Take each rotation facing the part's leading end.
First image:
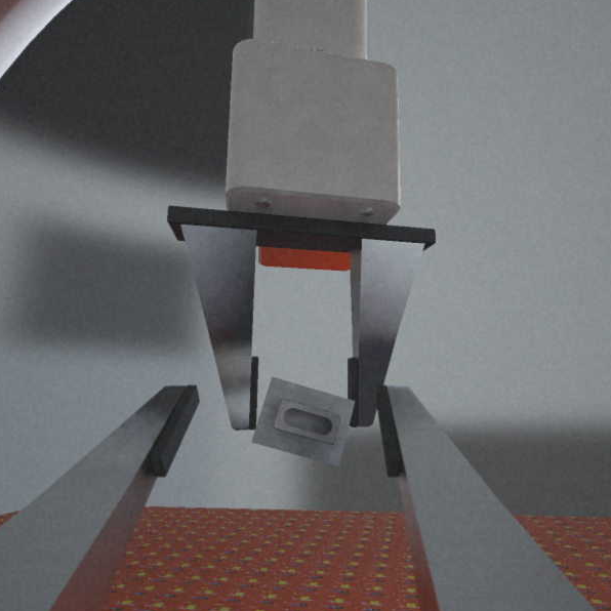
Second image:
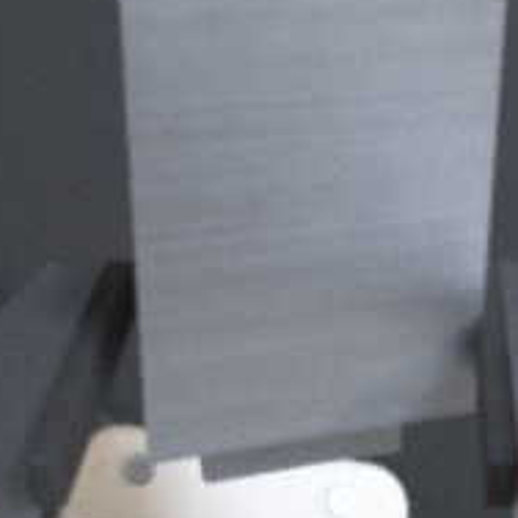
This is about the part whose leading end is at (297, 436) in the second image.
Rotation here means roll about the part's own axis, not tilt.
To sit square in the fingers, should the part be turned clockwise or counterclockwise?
Counterclockwise
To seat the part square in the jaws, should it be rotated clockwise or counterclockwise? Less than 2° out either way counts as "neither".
Counterclockwise
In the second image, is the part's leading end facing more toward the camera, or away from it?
Away
